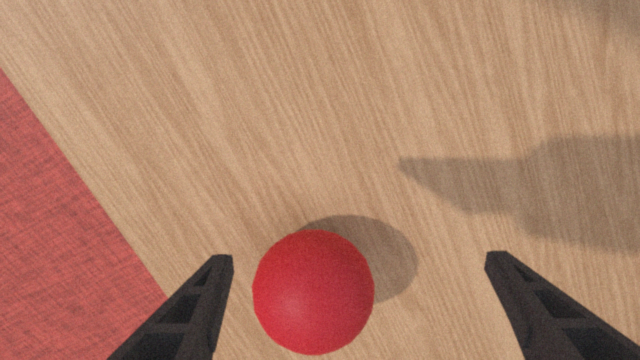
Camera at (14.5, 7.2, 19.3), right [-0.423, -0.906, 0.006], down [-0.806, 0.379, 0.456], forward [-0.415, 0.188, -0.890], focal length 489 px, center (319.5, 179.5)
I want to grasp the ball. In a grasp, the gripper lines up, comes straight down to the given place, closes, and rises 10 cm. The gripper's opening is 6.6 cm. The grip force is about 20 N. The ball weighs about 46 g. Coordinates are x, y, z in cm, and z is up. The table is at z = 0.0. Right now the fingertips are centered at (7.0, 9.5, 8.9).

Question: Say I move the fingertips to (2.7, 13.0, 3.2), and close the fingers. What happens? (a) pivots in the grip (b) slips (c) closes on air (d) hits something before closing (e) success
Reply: e
